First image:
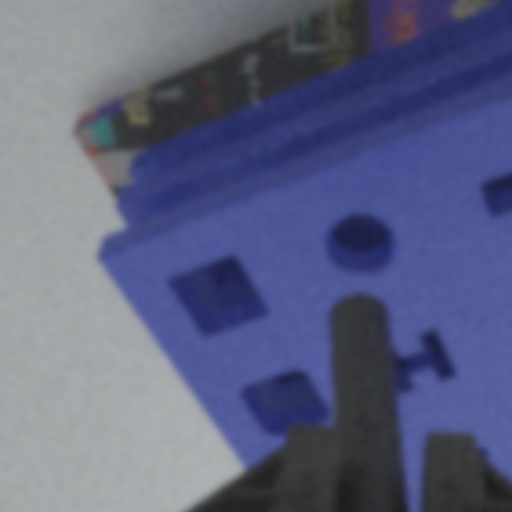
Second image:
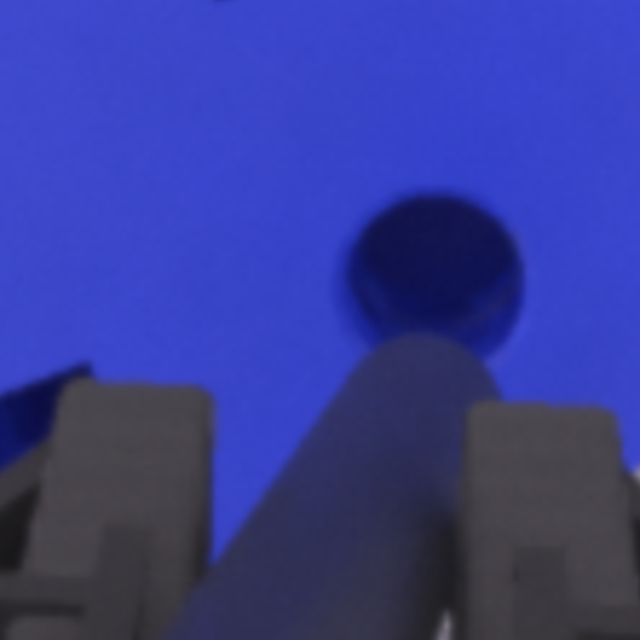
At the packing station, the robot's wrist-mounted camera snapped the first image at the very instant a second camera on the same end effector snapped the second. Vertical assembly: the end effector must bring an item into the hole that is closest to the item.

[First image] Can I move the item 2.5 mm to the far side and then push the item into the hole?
No. Tilt the item's back end 3 degrees left and 4 degrees to the near side, pivoting on its tip. Then make that move, and guide it straight in.
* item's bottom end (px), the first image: (359, 316)
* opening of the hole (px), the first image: (360, 246)
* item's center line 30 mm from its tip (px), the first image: (369, 464)
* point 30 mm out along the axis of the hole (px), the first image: (357, 354)
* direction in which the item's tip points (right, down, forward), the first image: [-0.04, -0.75, 0.66]
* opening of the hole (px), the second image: (434, 288)
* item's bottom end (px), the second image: (420, 419)
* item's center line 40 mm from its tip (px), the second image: (342, 576)
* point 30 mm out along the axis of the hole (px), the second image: (422, 400)
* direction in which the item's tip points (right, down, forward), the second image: [0.14, -0.19, 0.97]
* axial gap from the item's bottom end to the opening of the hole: 24.0 mm
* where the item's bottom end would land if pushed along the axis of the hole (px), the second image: (430, 327)
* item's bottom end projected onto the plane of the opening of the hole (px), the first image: (361, 233)
